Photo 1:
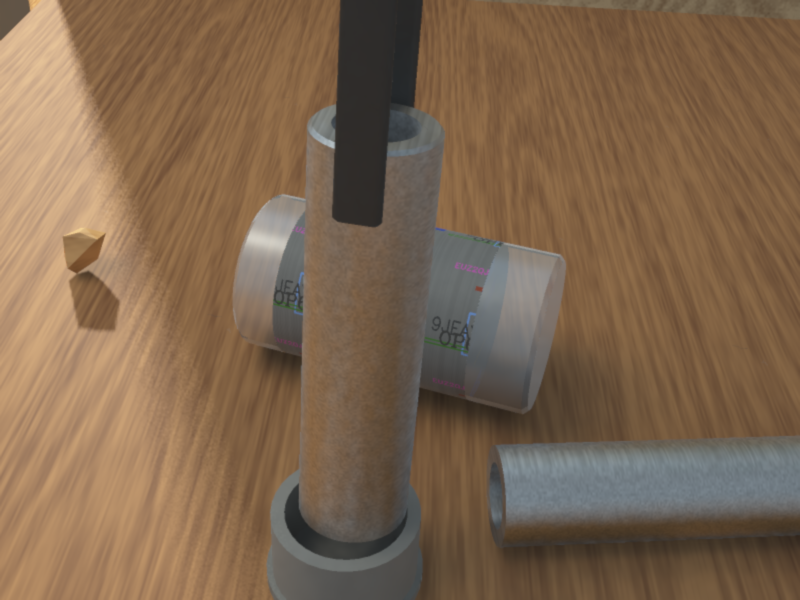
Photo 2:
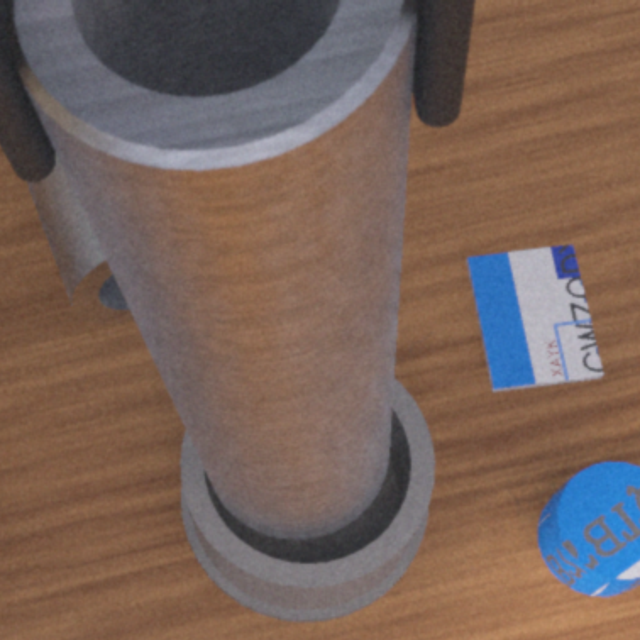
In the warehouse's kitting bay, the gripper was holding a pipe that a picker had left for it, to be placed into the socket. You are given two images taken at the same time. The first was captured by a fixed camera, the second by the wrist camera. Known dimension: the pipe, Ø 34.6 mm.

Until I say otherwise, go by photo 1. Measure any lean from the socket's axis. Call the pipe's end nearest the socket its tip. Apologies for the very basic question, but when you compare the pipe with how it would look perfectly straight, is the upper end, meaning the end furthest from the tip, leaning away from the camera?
Yes
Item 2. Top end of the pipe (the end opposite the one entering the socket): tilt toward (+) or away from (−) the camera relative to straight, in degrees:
-4°
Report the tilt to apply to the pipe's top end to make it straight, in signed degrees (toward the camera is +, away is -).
+4°
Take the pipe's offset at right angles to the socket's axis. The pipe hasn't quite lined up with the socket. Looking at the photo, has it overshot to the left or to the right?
It has overshot to the right.
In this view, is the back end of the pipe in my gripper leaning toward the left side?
No
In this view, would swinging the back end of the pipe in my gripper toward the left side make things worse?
No
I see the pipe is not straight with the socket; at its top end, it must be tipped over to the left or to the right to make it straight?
It must be tipped to the left.
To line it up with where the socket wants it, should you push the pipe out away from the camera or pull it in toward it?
Pull in
